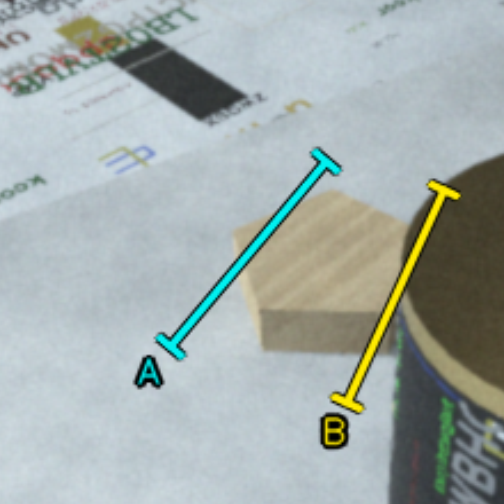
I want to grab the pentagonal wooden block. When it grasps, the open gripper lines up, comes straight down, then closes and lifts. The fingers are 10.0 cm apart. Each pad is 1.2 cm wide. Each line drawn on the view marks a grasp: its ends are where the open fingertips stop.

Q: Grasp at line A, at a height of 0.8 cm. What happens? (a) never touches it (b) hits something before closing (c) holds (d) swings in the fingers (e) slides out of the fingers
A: e
